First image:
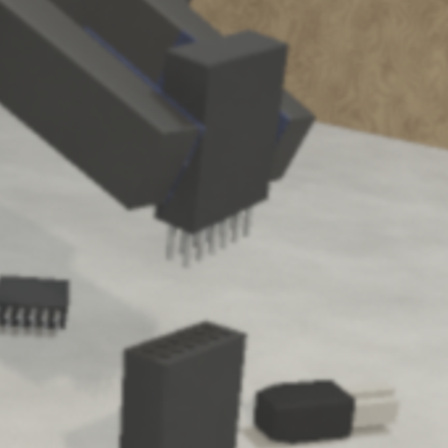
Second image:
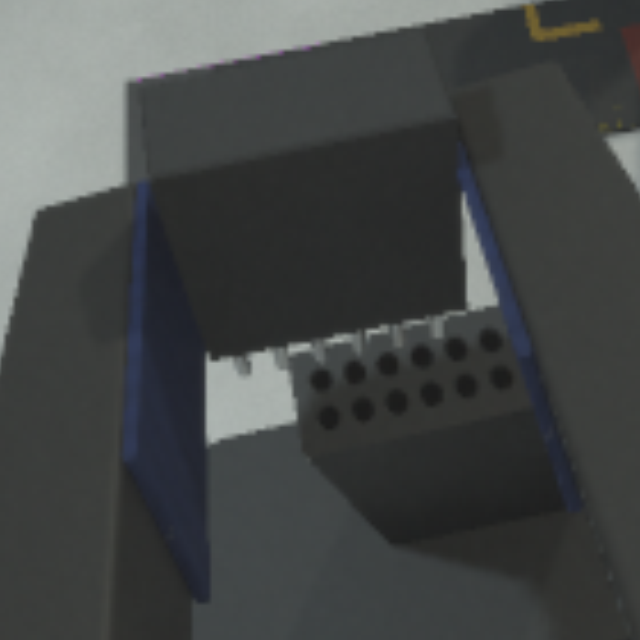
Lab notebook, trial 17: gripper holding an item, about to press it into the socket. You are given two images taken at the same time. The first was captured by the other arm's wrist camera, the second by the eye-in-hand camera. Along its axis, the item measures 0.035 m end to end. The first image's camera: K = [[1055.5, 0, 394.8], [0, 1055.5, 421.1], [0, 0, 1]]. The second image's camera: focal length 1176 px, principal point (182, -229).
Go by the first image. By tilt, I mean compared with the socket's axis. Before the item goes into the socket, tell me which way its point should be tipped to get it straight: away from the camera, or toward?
Toward
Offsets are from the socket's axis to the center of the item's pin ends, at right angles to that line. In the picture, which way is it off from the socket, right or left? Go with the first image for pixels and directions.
right
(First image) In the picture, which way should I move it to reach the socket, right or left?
left
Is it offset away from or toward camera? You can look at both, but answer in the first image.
Away
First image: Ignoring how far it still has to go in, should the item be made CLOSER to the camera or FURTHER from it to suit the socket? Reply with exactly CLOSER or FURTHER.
CLOSER
